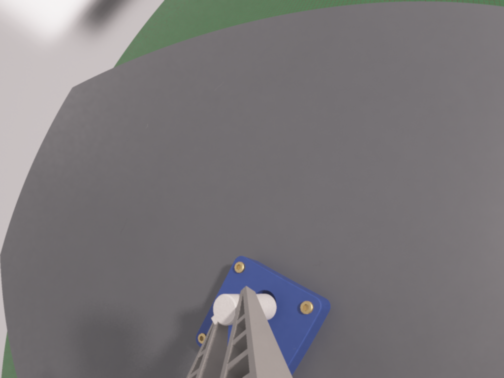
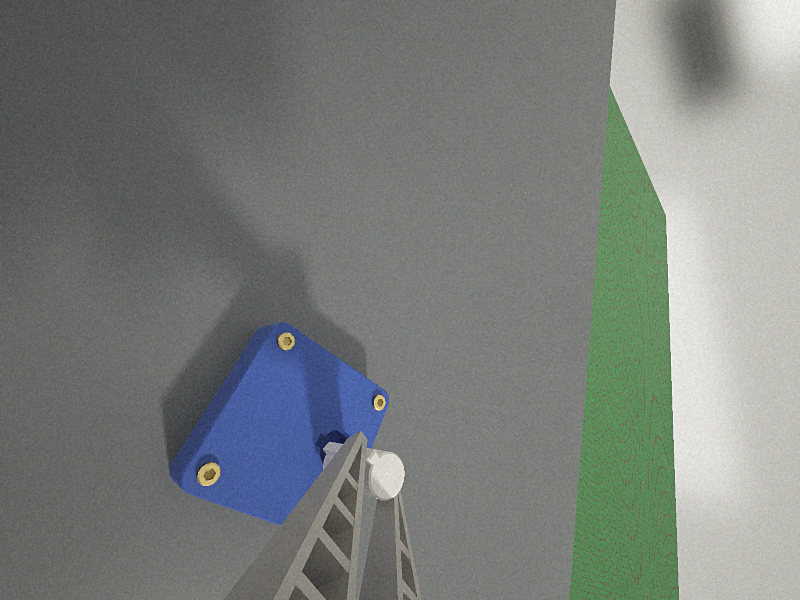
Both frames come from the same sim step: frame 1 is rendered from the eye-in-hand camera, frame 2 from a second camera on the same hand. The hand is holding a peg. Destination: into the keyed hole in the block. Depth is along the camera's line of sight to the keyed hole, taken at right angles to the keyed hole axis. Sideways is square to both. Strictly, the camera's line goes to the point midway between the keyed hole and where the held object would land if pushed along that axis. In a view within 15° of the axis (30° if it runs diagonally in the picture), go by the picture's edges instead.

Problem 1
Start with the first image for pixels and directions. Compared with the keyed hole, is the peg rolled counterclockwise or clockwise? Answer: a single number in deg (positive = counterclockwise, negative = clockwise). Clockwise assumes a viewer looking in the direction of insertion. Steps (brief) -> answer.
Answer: Across its tip, its midline runs from (259, 297) to (271, 316)
Matched to the keyed hole, that would run from (256, 301) to (274, 313)
So it's rolled about 22° clockwise
=> -22
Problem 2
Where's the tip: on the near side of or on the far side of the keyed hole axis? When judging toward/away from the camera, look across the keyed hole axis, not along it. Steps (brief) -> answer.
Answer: The first image: tip at (265, 307), keyed hole at (263, 303)
The second image: tip at (339, 463), keyed hole at (336, 449)
Let g be the gap along the axis, d the offset away from the first image's camera, and s the offset downward in the first image
s ≈ 1.5 mm
In the first image it looks -0.8 mm out along the axis: 0.51 g + 0.86 d - 0.01 s = -0.8
In the second image it looks 2.0 mm out along the axis: 0.57 g - 0.23 d - 0.79 s = 2.0
Solving: g = 4.2 mm, d = -3.4 mm
=> near side
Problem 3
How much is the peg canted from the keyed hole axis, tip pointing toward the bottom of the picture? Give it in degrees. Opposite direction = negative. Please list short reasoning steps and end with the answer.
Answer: Tip at (265, 307)
20 mm back along its center line: (234, 309)
If it were straight, that would be at (237, 304)
The difference has a component of 4.8 px toward the bottom of the picture
At about 2.68 px/mm, that's 4.8 / 2.68 = 1.8 mm
Its back end leans asin(1.8 / 20) = 5° that way, so its tip points toward the top of the picture
=> -5
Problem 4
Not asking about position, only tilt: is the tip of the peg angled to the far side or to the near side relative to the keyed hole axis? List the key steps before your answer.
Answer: If it were straight, the peg would be seen about 30° from end-on
It's seen about 34° from end-on
Its back end leans 34 - 30 = 4° to the far side, so its tip points to the near side
=> near side
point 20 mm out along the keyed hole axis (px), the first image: (237, 300)
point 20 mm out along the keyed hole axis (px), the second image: (375, 459)
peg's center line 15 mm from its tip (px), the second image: (365, 470)
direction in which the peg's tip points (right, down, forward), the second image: [-0.61, 0.21, 0.77]
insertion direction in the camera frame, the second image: [-0.67, 0.14, 0.72]
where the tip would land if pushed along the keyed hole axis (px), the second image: (331, 460)
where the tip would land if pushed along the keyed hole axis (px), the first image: (270, 307)
